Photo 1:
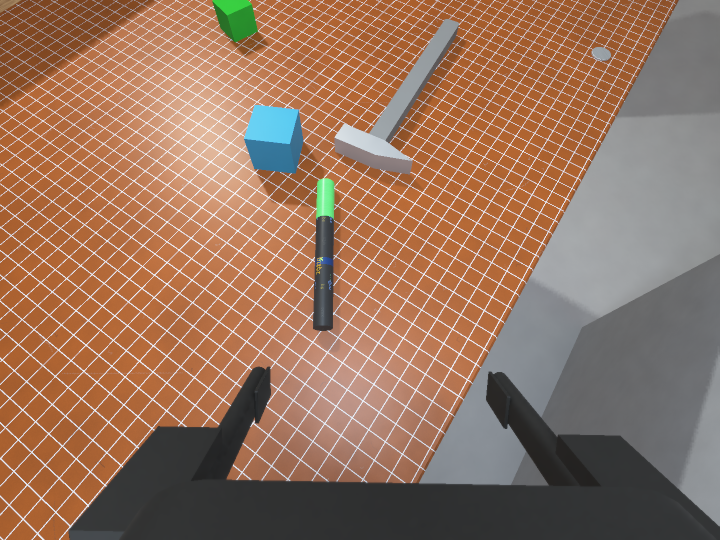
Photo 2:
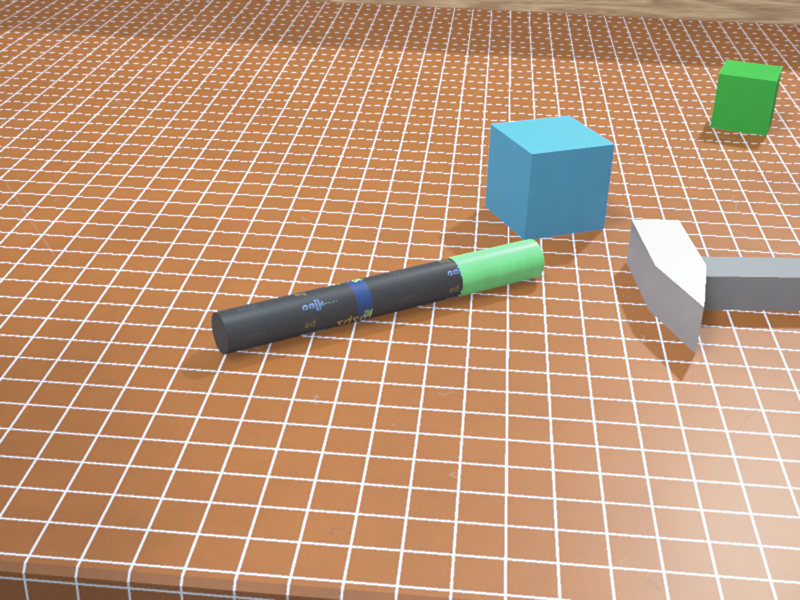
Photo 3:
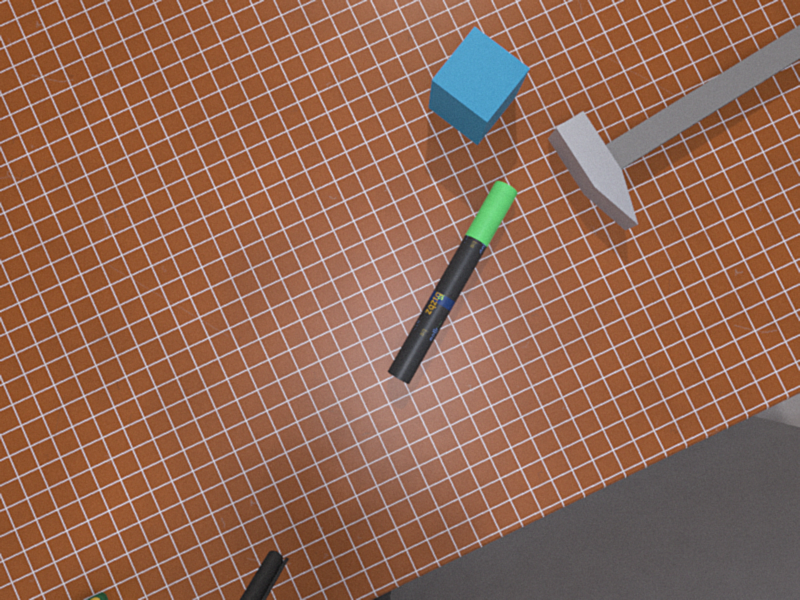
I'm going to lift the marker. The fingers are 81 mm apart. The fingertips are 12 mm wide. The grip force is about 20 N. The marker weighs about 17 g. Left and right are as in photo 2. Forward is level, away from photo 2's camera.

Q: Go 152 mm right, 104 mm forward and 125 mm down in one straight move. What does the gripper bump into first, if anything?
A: Nothing
